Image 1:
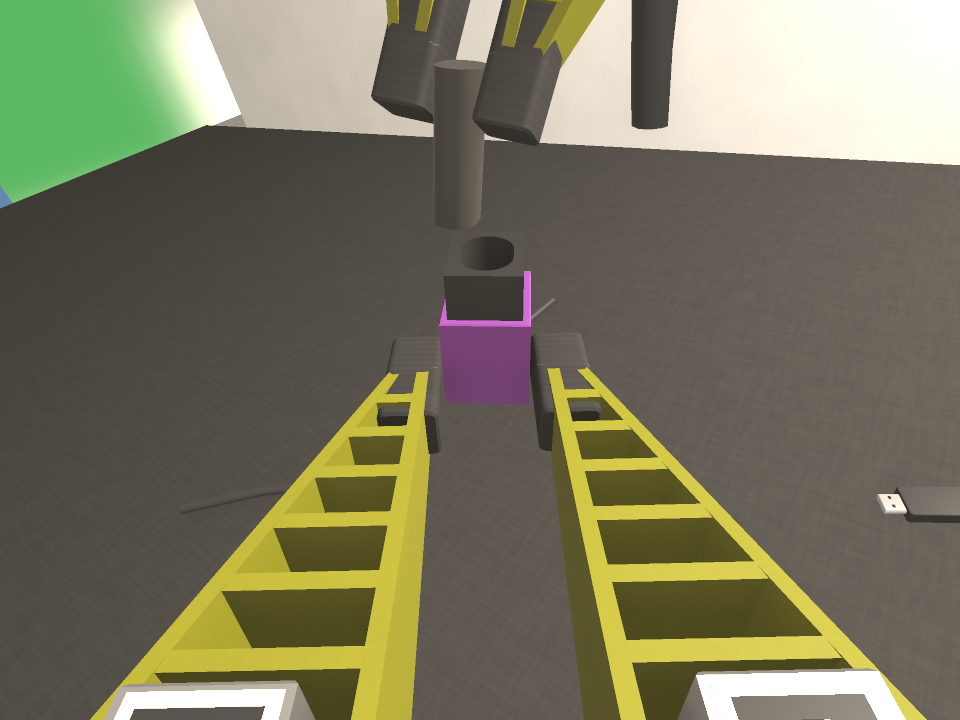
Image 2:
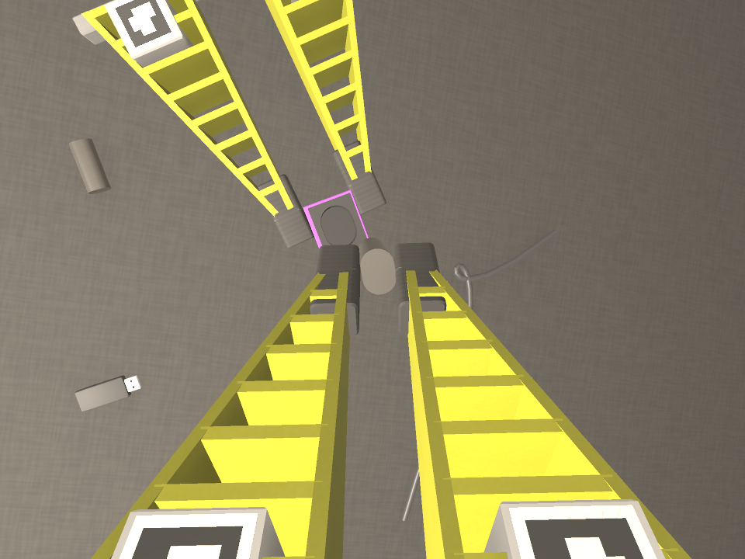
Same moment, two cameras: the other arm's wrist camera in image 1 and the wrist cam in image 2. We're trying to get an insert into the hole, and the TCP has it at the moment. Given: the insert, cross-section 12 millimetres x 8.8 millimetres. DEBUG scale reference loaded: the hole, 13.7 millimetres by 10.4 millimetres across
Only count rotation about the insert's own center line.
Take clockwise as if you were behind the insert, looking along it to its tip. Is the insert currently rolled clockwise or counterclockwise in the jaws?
Counterclockwise

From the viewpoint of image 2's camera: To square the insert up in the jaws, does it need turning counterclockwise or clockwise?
Clockwise

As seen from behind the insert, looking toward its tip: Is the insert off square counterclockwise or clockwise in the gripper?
Counterclockwise

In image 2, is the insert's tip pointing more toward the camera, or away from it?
Away

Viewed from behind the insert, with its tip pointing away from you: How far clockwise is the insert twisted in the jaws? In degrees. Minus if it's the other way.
-8
